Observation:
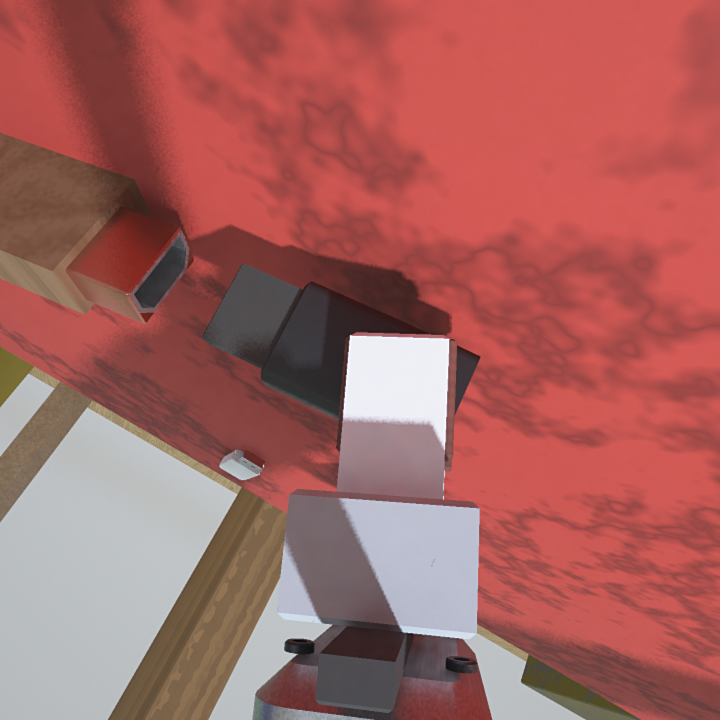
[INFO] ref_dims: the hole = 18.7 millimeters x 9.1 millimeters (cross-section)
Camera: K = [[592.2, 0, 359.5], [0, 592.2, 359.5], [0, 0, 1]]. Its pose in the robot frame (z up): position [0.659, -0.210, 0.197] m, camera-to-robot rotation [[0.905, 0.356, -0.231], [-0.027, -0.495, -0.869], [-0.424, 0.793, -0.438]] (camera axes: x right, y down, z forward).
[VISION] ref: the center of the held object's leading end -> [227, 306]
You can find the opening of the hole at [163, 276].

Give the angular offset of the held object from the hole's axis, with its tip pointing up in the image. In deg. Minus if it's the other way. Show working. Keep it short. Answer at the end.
Tip at [227, 306]
50 mm back along its center line: [436, 401]
If it were straight, that would be at [440, 389]
The difference has a component of 13.0 px down in the image
At about 4.9 px/mm, that's 13.0 / 4.9 = 2.7 mm
Its back end leans asin(2.7 / 50) = 3° that way, so its tip points up in the image
So: 3
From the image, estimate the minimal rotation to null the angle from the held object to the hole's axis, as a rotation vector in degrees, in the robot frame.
[0, 0, 6]
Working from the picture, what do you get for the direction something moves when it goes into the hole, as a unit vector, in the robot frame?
[-1.00, 0.00, 0.00]
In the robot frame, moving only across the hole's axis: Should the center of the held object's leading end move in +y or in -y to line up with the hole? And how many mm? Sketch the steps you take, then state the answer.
Move down in the image ≈ -1.0 mm, along [0.00, -0.46, 0.89]
Move away from the camera ≈ 6.8 mm, along [0.00, -0.89, -0.46]
y: -1.0 × -0.46 + 6.8 × -0.89 = -5.6 mm
So: -y, 5.6 mm
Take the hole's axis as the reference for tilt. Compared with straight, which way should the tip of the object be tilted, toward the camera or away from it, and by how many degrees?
Away from the camera, 5°
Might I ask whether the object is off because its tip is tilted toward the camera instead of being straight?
Yes
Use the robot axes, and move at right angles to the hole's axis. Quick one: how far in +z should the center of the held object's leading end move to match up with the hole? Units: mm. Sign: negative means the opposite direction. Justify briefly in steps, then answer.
Move down in the image ≈ -1.0 mm, along [0.00, -0.46, 0.89]
Move away from the camera ≈ 6.8 mm, along [0.00, -0.89, -0.46]
z: -1.0 × 0.89 + 6.8 × -0.46 = -4.0 mm
So: -4.0
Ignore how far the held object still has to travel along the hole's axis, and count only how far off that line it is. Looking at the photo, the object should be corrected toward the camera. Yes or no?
No
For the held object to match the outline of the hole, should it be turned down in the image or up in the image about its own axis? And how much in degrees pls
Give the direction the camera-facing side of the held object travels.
Up, 15 deg
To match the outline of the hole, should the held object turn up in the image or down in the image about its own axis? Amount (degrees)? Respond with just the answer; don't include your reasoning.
Up, 15 deg
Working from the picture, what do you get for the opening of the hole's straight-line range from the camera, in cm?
15.1 cm
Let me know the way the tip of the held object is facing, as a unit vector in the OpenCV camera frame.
[-0.90, -0.41, 0.14]
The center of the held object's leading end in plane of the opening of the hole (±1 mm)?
No
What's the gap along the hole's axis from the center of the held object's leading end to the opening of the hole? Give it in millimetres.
21.7 mm
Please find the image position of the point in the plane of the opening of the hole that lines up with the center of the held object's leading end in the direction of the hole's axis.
[145, 274]
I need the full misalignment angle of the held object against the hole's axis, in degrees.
6 deg
